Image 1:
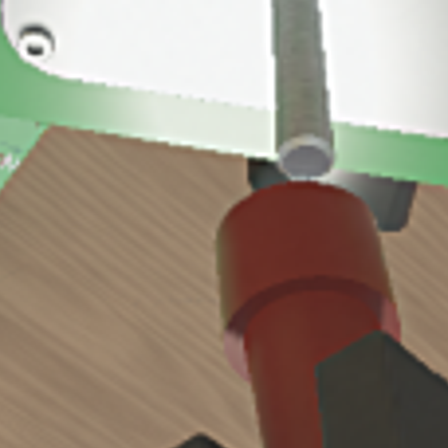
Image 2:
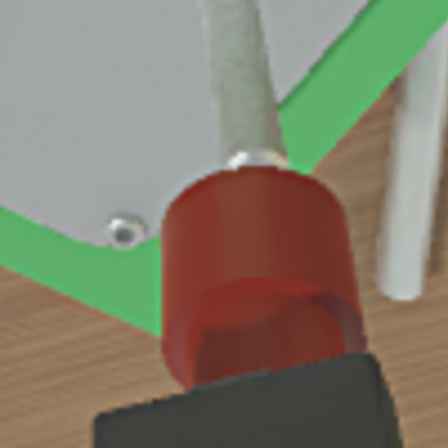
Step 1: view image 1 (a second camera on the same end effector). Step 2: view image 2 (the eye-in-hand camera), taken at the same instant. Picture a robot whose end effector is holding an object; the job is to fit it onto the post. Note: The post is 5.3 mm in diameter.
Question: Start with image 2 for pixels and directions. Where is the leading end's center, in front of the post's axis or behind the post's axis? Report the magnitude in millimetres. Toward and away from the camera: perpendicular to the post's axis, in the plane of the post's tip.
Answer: In front, 1.9 mm
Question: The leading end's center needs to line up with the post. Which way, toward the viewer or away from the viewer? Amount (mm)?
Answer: Away, 1.9 mm
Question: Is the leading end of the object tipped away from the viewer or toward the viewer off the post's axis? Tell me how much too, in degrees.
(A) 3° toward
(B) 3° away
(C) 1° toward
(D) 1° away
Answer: A
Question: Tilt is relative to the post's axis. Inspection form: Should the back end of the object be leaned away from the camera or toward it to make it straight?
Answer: The back end should be leaned 3° toward the camera.
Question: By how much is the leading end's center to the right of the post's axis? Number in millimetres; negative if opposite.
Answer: -0.9
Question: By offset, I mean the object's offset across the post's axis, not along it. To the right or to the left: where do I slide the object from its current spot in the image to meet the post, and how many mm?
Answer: To the right, 0.9 mm
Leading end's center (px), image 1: (296,239)
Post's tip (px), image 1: (306,162)
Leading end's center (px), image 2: (253,230)
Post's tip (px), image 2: (257,179)
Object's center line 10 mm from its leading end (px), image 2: (263,338)
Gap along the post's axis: 7.7 mm
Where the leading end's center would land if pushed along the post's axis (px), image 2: (243,163)
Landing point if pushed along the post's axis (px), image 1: (292,177)
